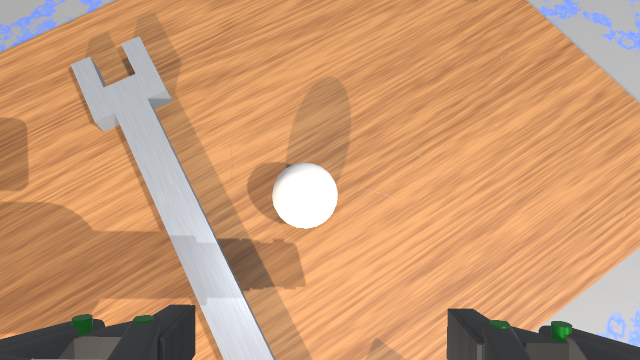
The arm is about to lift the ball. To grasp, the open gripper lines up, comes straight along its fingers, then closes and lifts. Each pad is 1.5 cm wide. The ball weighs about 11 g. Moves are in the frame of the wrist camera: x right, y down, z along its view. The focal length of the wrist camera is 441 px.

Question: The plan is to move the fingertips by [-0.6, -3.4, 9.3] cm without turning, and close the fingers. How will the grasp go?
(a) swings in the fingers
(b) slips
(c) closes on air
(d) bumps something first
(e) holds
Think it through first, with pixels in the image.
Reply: Open fingertips: [236, 200] and [381, 201]
Their height above the table: 1.3 cm
Way in: clear.
The fingers overlap it by 1.8 cm from their tips.
Width at the pads: 3.2 cm
Once gripped, the pads press on it head-on.
Weight: about 11 g
Center of mass: [305, 195]
The pads can hold that.
Answer: e

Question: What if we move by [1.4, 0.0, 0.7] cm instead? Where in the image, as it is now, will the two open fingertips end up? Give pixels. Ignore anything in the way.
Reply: [248, 321] and [485, 324]

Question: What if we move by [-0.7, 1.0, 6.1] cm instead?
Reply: [220, 303] and [390, 306]

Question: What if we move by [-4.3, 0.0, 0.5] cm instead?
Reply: [58, 324] and [299, 327]
